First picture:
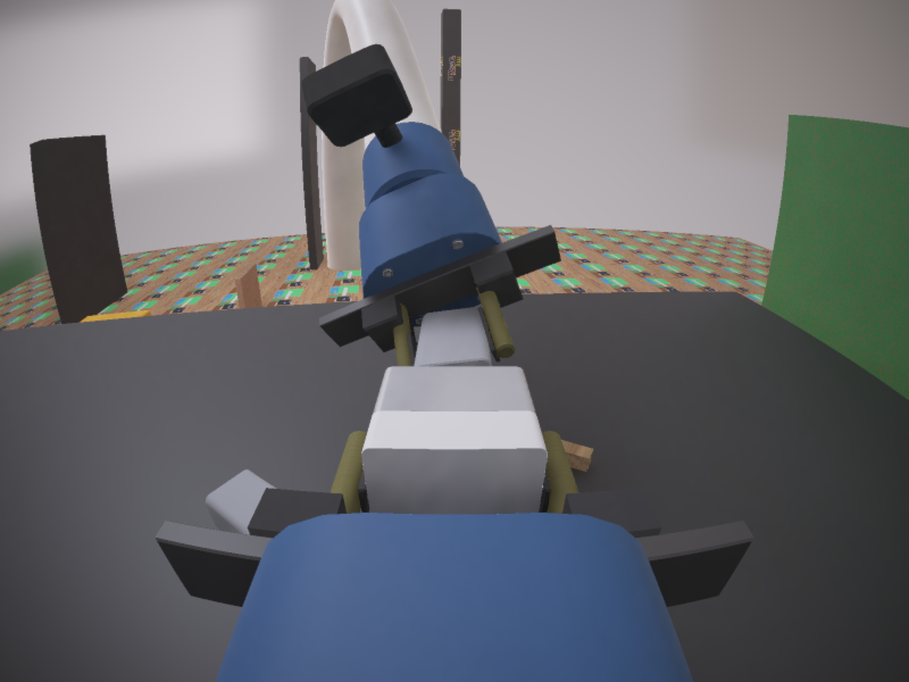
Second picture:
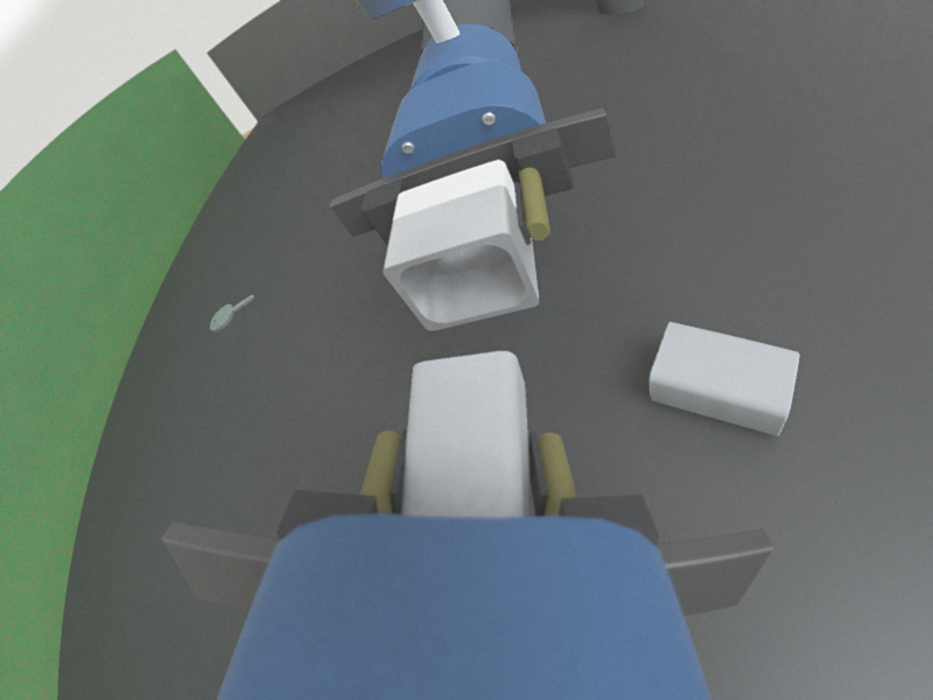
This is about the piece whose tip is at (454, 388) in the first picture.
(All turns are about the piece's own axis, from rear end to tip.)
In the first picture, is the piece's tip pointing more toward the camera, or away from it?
toward
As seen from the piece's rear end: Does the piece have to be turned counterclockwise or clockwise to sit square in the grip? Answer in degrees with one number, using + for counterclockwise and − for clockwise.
-15
